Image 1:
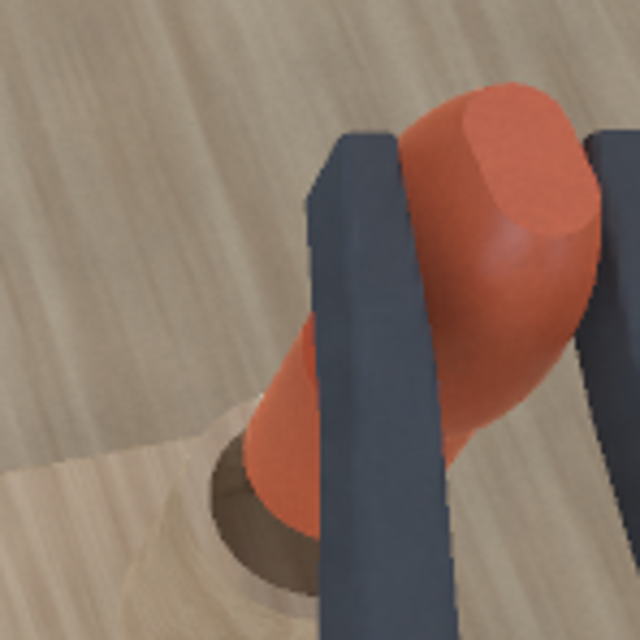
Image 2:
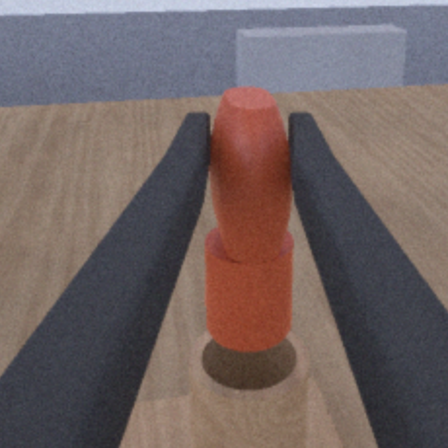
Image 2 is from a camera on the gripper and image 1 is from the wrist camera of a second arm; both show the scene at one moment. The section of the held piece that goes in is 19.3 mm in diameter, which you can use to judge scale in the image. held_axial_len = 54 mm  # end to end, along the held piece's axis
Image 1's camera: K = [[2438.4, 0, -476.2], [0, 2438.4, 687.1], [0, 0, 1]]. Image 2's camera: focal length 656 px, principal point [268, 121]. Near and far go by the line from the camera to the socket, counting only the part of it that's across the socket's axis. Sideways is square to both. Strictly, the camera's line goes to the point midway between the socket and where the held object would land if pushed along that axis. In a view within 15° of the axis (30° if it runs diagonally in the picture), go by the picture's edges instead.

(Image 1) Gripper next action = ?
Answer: It's lined up and straight, so guide it straight in.
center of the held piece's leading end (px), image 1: [333, 463]
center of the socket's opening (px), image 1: [311, 504]
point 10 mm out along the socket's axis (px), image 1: [340, 460]
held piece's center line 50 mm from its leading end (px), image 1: [513, 186]
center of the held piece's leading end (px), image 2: [249, 325]
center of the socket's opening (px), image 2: [249, 356]
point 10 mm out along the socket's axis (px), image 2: [249, 319]
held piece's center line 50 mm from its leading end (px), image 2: [249, 116]
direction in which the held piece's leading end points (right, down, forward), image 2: [-0.01, 0.95, 0.32]
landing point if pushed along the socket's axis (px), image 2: [248, 354]
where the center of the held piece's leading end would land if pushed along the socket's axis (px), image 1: [310, 499]

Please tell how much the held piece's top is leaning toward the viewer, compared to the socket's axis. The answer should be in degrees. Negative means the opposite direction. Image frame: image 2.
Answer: -0.1
